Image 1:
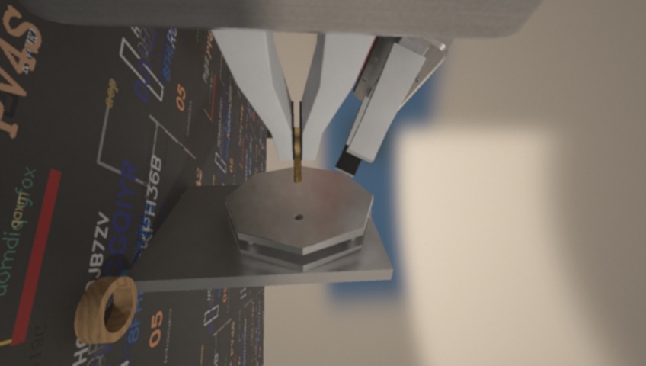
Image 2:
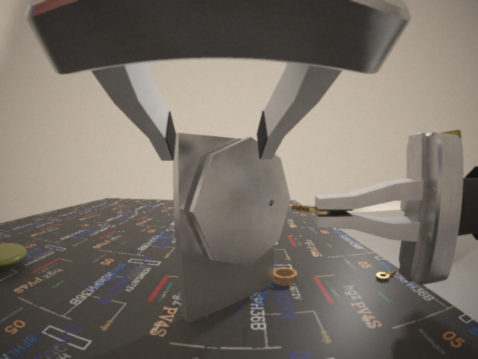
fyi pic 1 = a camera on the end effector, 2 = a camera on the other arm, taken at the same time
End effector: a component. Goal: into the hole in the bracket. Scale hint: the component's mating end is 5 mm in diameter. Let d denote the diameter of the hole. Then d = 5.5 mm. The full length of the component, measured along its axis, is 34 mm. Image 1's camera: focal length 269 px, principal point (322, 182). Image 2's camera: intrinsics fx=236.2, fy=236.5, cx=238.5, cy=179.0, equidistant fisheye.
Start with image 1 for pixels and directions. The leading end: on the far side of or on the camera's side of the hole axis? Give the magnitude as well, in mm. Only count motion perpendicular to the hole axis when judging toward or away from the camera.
2.8 mm to the far side
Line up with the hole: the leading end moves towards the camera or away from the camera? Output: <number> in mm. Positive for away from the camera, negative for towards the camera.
-2.8
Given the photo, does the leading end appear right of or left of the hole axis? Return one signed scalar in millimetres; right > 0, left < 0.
-0.1
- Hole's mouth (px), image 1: (298, 217)
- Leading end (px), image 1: (297, 181)
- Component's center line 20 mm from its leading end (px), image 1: (297, 151)
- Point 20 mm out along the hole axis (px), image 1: (298, 190)
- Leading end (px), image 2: (292, 207)
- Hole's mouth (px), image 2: (271, 203)
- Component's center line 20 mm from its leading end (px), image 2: (314, 209)
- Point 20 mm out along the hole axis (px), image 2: (290, 205)
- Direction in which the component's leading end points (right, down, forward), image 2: [-0.67, -0.03, 0.74]
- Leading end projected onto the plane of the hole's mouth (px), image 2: (269, 204)
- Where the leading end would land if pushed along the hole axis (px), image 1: (298, 214)
